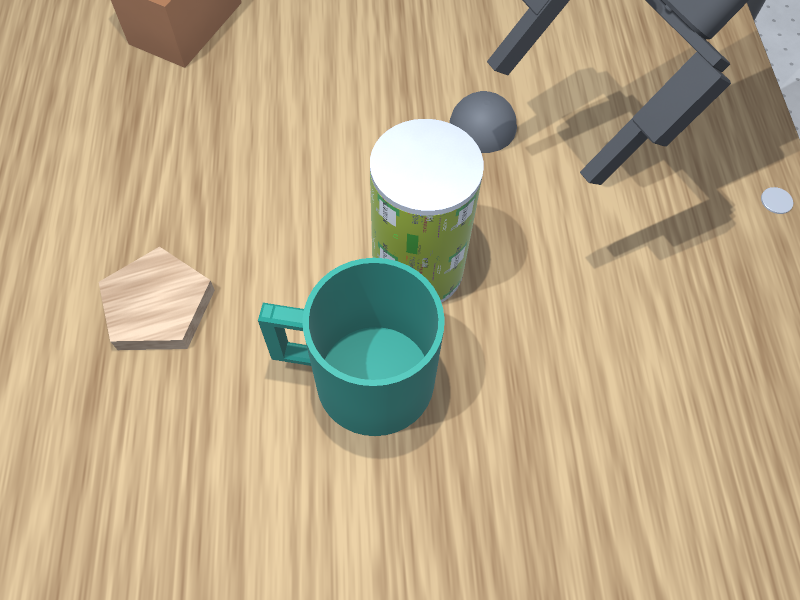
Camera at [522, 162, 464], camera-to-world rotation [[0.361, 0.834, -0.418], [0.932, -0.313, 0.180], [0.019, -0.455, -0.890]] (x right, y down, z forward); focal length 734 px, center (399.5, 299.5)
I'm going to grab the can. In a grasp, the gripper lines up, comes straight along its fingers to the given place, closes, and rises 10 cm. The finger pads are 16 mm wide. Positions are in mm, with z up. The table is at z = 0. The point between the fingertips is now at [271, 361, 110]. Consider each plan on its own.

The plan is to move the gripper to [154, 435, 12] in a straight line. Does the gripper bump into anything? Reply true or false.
false

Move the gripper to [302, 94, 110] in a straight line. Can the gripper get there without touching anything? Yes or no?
Yes

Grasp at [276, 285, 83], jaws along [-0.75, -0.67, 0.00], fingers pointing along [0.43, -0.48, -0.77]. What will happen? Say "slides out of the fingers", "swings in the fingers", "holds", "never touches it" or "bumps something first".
holds

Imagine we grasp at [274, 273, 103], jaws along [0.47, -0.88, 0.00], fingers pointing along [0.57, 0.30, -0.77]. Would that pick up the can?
Yes
